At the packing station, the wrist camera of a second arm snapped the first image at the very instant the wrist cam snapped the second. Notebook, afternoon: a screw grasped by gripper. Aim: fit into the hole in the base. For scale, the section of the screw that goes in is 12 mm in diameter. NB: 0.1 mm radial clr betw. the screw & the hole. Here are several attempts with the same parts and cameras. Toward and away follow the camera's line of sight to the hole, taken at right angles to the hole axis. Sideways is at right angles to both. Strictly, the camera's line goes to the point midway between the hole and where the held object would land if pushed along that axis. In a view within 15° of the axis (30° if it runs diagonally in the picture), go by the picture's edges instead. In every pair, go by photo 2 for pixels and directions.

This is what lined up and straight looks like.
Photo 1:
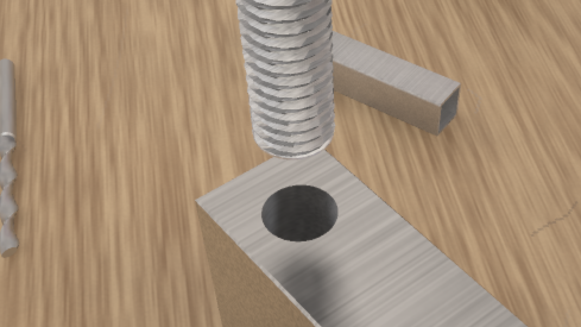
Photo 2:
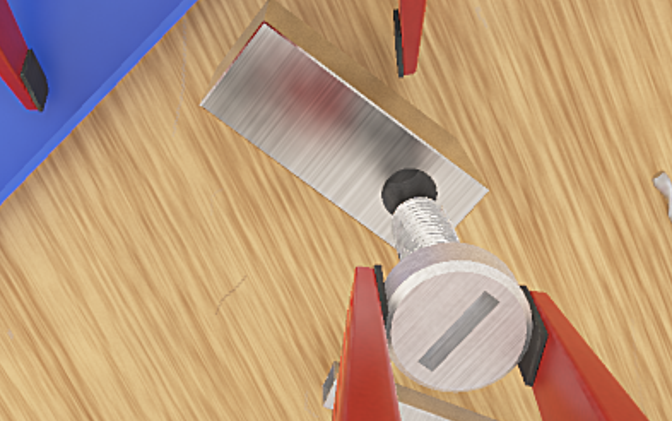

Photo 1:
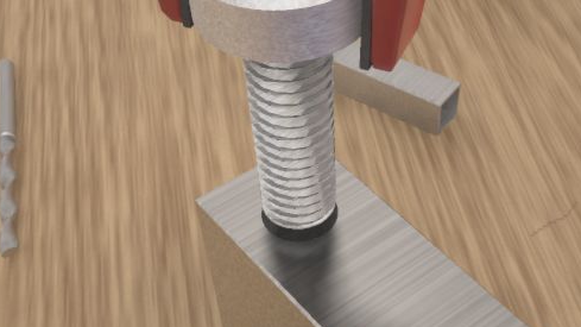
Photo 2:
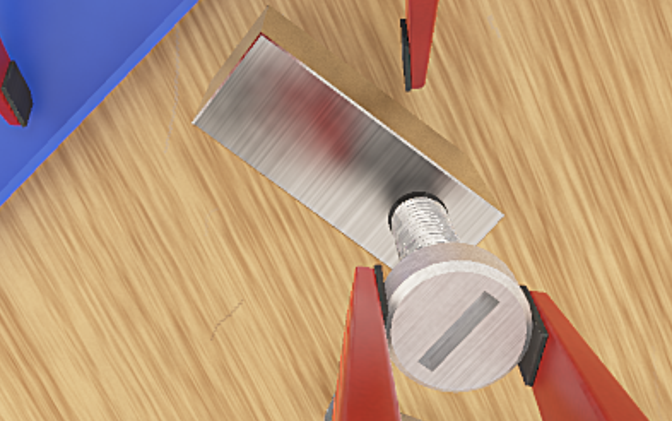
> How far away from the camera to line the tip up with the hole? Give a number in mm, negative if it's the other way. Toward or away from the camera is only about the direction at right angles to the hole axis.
0
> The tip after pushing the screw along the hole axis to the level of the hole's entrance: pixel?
(418, 218)

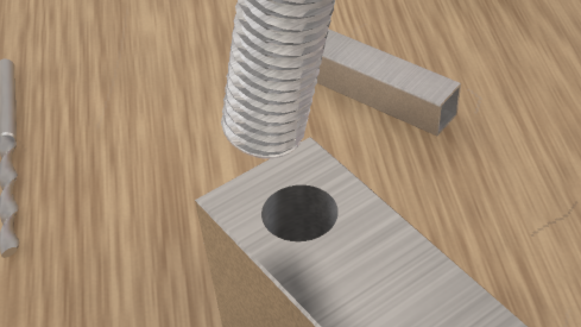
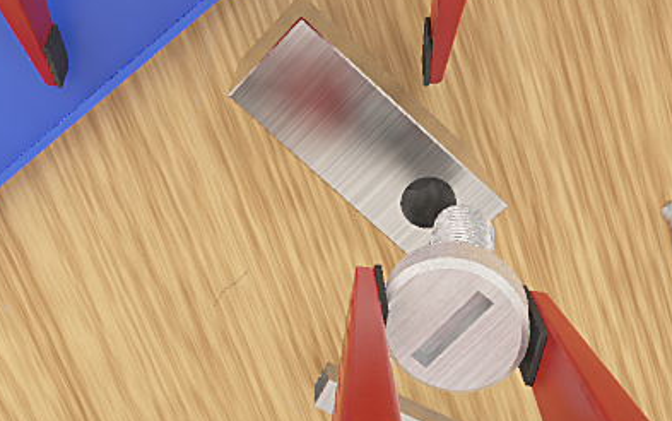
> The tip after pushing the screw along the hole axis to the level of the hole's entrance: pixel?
(448, 199)

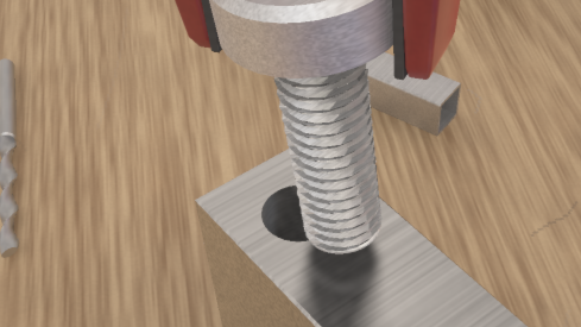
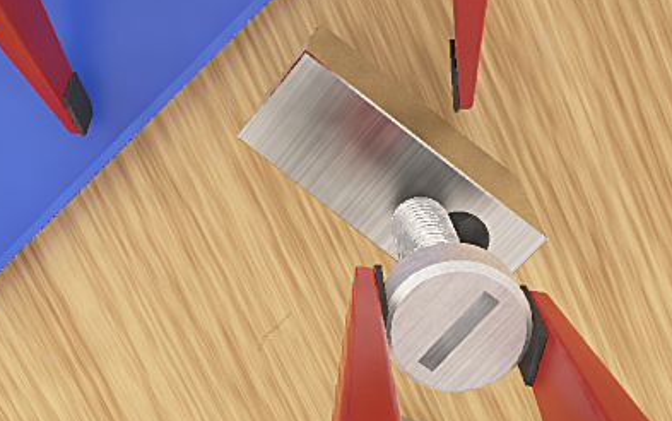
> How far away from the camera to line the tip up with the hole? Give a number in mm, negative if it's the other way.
6
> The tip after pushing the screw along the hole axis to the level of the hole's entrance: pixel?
(419, 217)

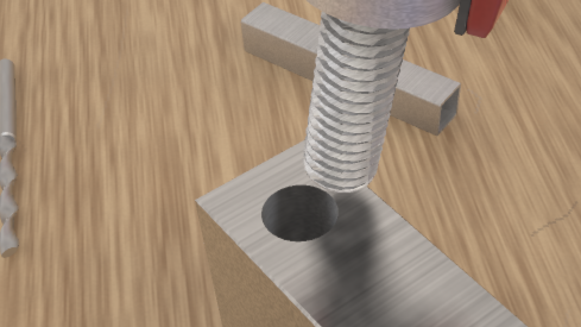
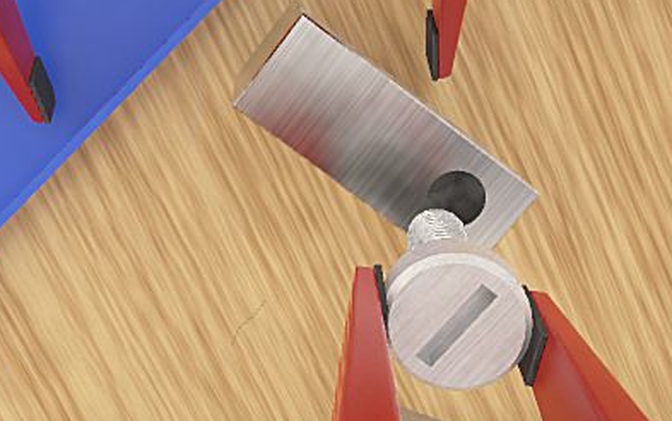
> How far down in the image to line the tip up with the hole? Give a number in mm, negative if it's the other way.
-6
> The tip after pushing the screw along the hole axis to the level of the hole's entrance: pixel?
(430, 227)

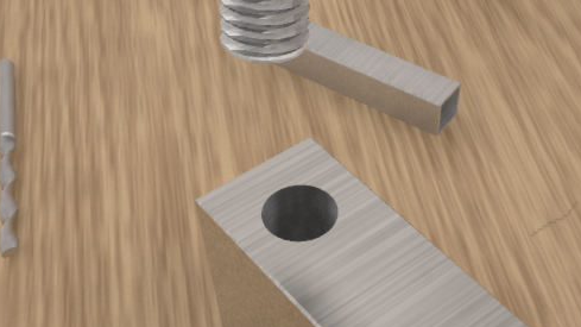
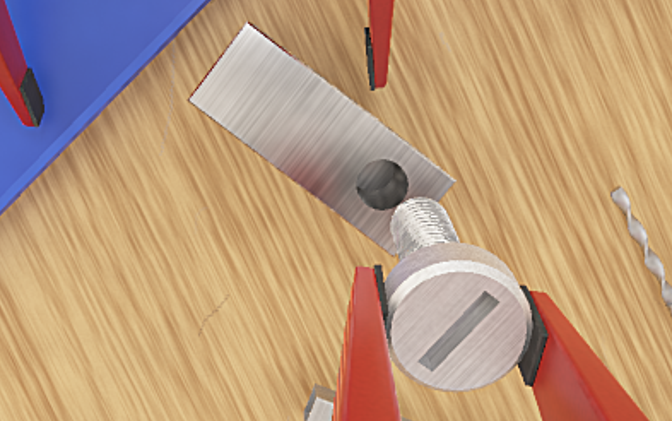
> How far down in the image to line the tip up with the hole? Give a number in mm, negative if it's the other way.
-3
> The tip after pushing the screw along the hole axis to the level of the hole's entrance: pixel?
(399, 195)
